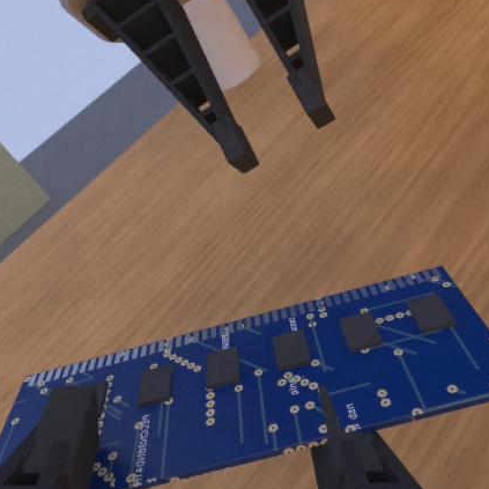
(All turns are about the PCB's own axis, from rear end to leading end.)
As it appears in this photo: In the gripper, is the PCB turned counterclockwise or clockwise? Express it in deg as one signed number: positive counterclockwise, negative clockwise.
18
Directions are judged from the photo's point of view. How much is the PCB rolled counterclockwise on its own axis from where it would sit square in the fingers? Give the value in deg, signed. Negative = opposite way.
18
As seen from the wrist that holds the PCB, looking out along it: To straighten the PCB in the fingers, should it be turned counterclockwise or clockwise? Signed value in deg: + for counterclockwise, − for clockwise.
-18
